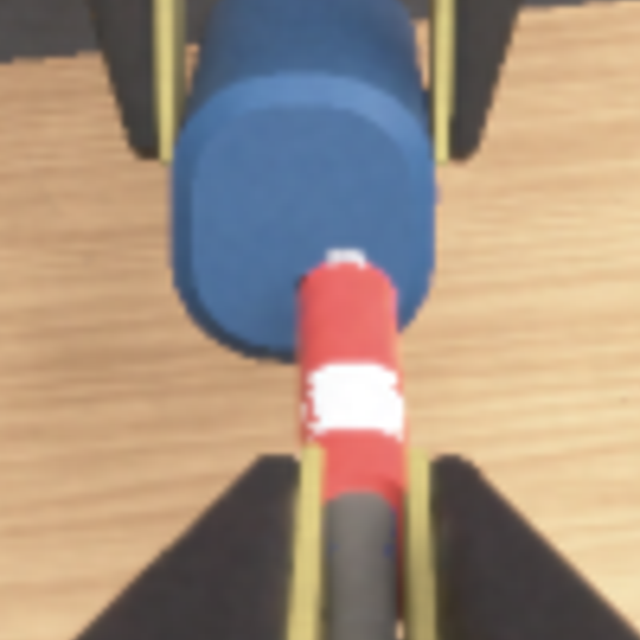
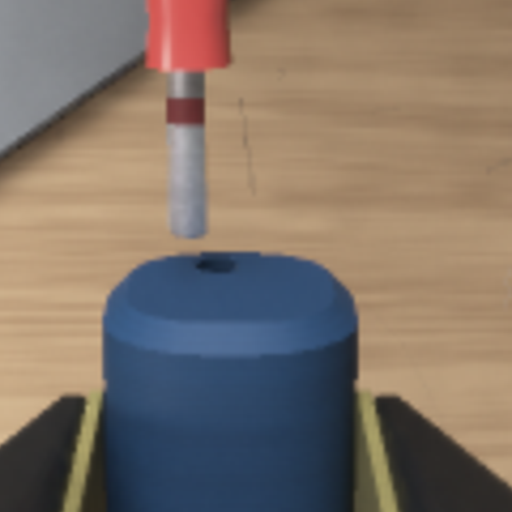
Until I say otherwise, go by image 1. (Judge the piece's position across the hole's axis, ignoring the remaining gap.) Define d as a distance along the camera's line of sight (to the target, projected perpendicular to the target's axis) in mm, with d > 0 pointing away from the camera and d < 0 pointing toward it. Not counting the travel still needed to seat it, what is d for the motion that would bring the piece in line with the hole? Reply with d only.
3.8
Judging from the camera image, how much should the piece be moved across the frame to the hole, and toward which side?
2.1 mm toward the left
